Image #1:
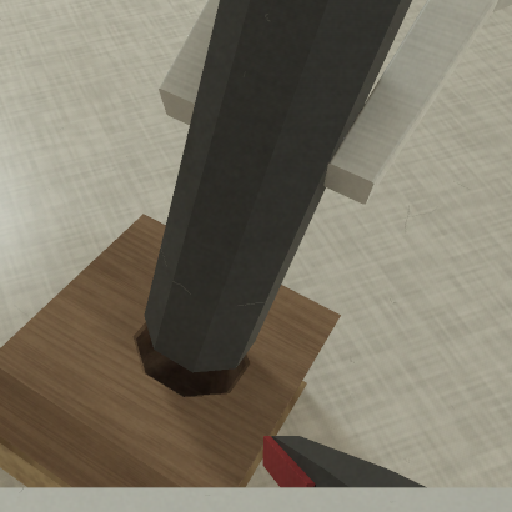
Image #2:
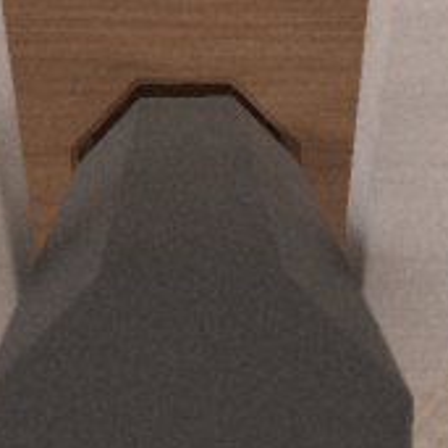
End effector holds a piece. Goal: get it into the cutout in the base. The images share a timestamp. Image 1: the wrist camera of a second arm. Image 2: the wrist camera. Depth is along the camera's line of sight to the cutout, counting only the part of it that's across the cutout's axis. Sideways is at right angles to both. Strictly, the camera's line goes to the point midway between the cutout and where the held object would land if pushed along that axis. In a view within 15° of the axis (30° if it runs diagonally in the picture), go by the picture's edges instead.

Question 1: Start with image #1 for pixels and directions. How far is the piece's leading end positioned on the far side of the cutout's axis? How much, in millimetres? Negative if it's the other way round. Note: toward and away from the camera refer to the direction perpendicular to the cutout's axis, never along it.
-0.2
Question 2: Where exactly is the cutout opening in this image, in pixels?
[191, 349]
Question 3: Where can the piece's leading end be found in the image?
[199, 328]
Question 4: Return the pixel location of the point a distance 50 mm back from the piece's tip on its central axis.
[245, 194]
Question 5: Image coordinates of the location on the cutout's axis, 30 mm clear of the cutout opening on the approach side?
[214, 282]
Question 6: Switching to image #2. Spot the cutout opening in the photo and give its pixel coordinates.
[187, 194]
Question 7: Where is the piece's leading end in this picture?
[188, 208]
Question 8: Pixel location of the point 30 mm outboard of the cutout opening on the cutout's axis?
[187, 233]
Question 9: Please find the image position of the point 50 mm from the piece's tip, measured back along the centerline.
[190, 287]
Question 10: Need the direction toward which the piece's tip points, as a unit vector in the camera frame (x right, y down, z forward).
[-0.03, -0.30, 0.95]
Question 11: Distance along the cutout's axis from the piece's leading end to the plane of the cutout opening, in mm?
10.7 mm
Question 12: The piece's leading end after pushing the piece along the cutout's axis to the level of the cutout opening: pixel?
[188, 195]
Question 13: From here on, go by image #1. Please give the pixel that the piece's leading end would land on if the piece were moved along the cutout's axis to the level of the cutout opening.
[191, 350]
